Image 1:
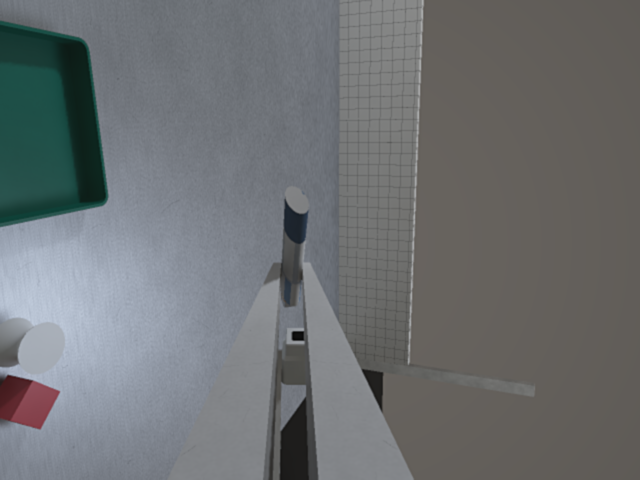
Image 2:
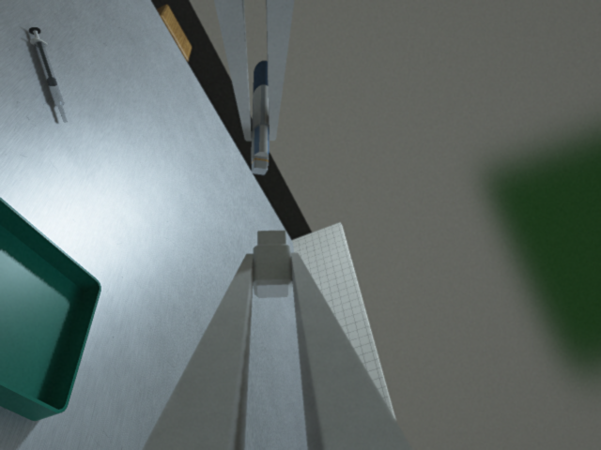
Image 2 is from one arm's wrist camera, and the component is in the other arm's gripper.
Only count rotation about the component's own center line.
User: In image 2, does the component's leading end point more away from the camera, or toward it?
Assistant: toward

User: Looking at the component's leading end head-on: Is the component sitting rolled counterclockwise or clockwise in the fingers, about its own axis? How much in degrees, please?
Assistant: clockwise, 15 degrees
